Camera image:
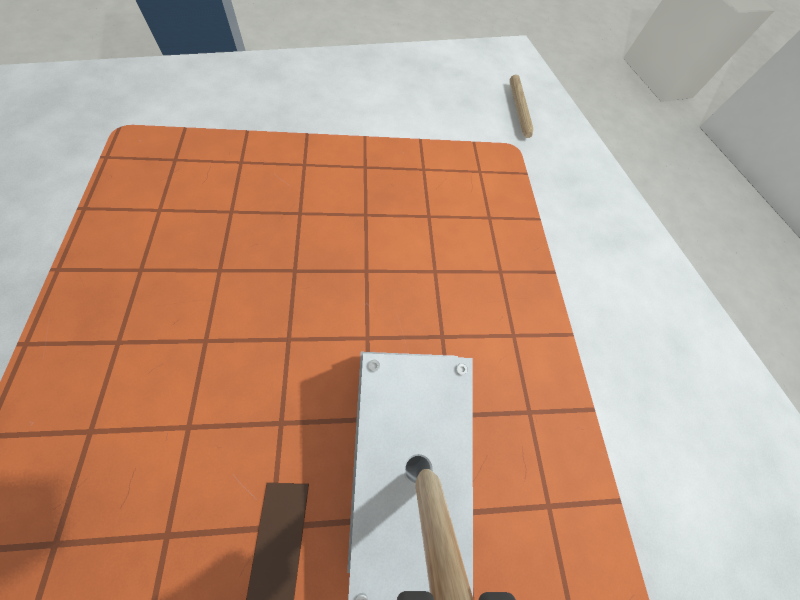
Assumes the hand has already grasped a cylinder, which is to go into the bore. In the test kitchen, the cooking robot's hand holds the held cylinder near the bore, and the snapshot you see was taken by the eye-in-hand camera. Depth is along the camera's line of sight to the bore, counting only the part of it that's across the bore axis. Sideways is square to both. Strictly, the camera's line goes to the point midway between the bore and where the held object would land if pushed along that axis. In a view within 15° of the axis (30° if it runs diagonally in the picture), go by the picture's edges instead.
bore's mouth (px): (418, 470)
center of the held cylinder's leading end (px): (426, 476)
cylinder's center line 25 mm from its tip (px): (433, 512)
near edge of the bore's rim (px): (412, 458)
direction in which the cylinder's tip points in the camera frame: [-0.02, 0.02, 1.00]
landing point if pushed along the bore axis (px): (424, 472)
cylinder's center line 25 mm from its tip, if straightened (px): (438, 499)
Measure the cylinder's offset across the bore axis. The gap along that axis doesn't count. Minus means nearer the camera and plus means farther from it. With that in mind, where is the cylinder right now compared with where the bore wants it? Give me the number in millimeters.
+2.3 mm
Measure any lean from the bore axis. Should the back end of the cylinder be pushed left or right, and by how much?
Right, 8.3°
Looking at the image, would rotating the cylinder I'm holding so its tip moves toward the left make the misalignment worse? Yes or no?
No
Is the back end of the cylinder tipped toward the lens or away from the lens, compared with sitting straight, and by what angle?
Away from the lens, 7.2°
